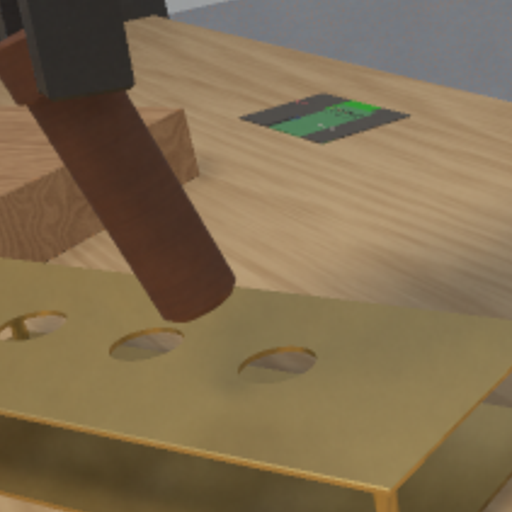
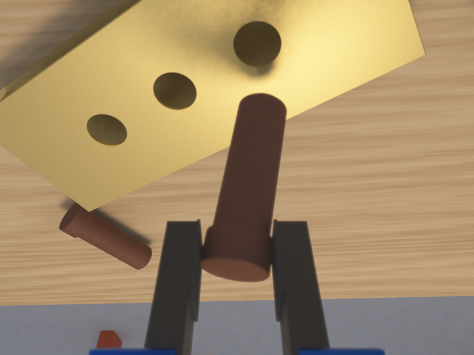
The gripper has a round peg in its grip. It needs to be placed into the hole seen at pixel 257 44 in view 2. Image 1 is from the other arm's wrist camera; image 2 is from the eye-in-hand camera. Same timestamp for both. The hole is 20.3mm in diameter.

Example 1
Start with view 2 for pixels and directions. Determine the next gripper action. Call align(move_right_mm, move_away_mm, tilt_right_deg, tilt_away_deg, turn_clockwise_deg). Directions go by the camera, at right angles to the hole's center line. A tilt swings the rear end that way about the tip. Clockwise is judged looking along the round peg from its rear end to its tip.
align(-2.0, -15.3, 9, -15, 0)
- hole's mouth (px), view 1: (277, 364)
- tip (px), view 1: (203, 304)
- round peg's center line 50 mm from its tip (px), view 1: (84, 111)
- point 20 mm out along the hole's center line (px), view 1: (261, 291)
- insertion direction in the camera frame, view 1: [0.11, 0.85, 0.51]
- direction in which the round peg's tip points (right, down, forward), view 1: [0.40, 0.78, 0.48]
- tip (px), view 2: (263, 106)
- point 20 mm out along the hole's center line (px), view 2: (257, 68)
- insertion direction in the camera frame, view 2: [0.03, -0.70, 0.71]
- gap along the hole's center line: 22 mm
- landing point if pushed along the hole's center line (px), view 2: (262, 77)
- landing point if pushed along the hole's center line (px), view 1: (224, 387)
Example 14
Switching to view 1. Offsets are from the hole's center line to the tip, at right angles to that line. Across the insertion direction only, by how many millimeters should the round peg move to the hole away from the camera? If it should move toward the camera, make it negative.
+7 mm
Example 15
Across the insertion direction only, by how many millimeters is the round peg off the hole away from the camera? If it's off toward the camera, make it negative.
-7 mm
